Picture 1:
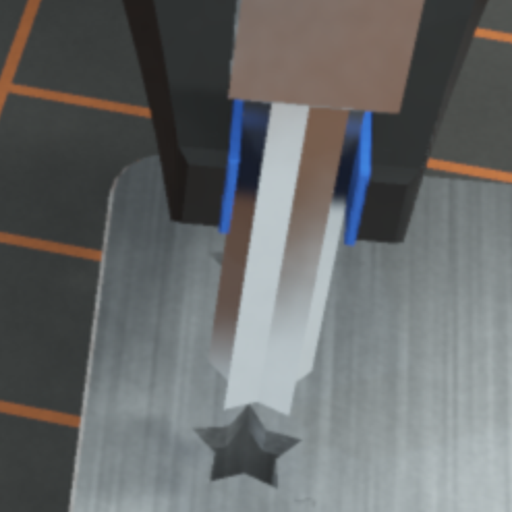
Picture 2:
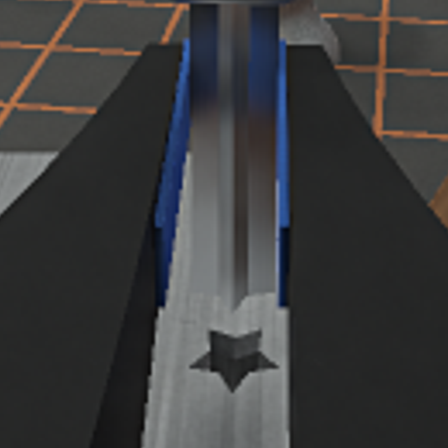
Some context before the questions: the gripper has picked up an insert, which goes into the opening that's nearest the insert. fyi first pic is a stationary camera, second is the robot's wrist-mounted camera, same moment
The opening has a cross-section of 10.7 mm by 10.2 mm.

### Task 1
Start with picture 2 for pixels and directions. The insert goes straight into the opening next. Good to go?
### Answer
Yes. It's lined up and straight, so push it straight in.
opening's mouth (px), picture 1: (246, 448)
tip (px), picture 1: (258, 378)
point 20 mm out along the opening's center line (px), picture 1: (271, 306)
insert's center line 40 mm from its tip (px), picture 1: (318, 36)
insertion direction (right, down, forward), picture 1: [-0.01, 0.56, 0.83]
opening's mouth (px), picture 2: (234, 356)
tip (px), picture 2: (233, 282)
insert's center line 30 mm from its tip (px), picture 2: (234, 48)
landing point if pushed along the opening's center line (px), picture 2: (233, 356)
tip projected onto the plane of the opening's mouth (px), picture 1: (246, 448)
